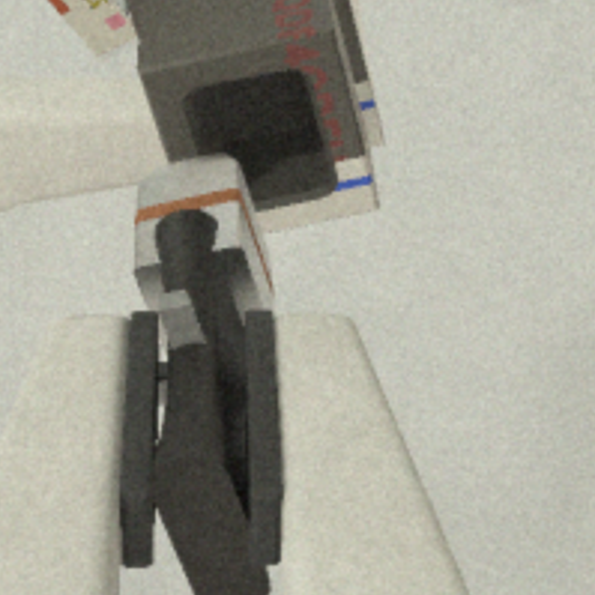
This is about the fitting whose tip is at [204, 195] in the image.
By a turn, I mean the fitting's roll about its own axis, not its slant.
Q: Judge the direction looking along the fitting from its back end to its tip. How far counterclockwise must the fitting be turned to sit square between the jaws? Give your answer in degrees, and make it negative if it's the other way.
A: -15
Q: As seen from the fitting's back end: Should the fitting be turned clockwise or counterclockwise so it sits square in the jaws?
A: clockwise
